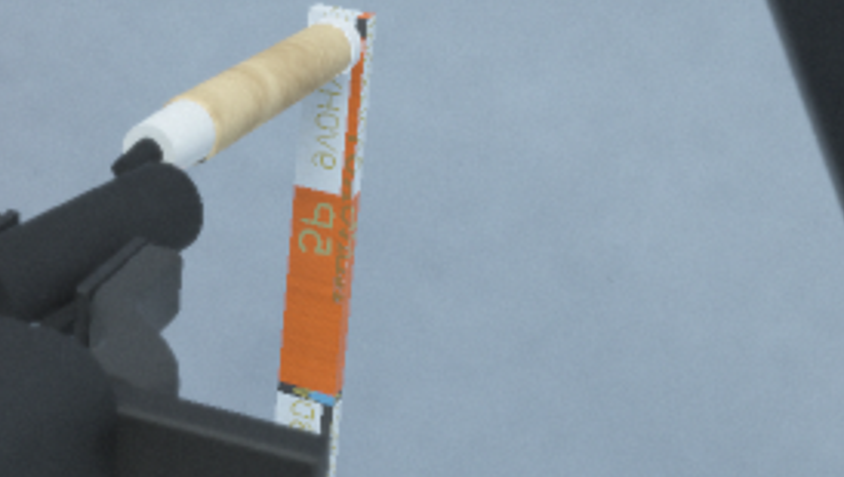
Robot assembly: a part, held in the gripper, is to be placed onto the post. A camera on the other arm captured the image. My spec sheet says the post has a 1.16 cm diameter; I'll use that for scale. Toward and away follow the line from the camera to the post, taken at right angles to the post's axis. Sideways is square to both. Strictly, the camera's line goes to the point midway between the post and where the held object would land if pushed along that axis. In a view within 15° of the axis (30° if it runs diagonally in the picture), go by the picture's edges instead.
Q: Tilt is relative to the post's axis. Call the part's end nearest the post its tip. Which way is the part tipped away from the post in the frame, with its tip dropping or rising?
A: dropping

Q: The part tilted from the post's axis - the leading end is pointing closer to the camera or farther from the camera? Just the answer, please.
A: closer

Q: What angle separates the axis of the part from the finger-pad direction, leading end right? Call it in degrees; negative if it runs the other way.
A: 10

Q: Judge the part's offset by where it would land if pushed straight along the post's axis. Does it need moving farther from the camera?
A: Yes.
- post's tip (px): (120, 169)
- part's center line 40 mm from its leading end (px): (14, 286)
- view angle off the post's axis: 34°
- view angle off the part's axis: 37°
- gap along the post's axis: 0.8 mm
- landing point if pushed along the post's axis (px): (167, 204)
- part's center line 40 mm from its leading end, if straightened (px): (35, 292)
